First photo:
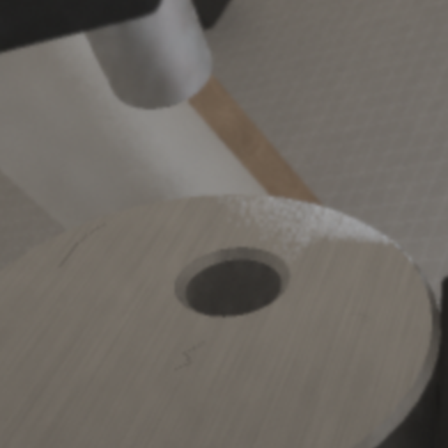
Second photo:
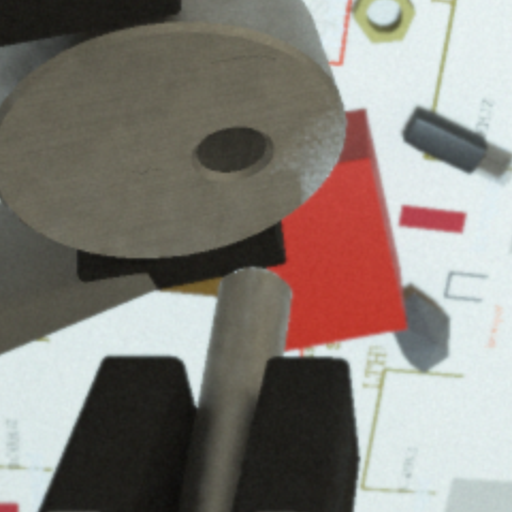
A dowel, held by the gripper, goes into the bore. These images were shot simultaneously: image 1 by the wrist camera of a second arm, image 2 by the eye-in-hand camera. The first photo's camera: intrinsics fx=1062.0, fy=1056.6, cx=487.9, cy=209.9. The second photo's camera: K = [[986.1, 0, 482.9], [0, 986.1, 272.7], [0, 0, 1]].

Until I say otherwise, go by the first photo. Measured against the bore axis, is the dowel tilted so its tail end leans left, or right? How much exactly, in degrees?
Left, 10°
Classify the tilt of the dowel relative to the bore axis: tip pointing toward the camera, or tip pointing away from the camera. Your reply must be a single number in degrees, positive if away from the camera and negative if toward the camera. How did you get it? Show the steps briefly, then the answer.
If it were straight, the dowel would be seen about 63° from end-on
It's seen about 47° from end-on
Its tail end leans 63 - 47 = 16° toward the camera, so its tip points away from the camera
Answer: +16
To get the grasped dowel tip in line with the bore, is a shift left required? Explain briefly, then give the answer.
Tip at (166, 83), bore at (232, 280)
Gap along the axis ≈ 23.1 mm
Pushed straight in, it lands at (201, 285)
Its miss has a component of 32.1 px left
Scale that way ≈ 10.18 px/mm
Offset = 32.1 / 10.18 = 3.2 mm
Answer: No
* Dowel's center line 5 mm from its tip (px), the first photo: (149, 42)
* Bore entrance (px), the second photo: (233, 155)
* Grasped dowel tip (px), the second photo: (257, 280)
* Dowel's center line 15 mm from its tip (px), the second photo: (240, 386)
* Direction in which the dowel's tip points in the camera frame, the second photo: [0.00, -0.83, 0.56]
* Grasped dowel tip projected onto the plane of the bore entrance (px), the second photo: (221, 143)
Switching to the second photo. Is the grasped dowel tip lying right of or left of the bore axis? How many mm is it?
Left, 1.2 mm
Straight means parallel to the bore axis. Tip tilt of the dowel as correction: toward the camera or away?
As correction, the tip should be tilted 3° toward the camera.
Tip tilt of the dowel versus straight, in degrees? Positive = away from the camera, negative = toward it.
+3°
